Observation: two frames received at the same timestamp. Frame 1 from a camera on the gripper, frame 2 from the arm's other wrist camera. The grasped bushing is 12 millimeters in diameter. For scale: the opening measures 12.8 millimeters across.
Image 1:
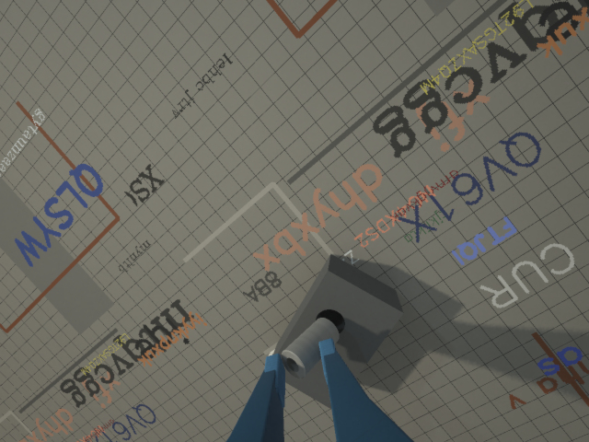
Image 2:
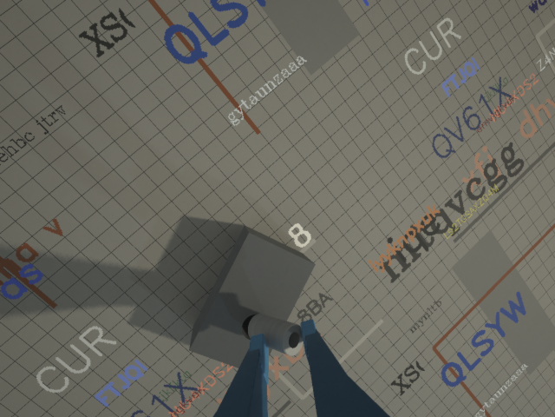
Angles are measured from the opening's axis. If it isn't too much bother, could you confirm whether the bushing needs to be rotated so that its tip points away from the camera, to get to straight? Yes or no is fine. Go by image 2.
No

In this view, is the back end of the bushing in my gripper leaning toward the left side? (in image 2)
No

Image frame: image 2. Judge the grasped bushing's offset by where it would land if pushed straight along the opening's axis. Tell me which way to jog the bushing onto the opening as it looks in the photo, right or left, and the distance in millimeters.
Left, 1 millimeter

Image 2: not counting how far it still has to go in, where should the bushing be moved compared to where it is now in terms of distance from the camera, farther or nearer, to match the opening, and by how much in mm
farther, 1 mm
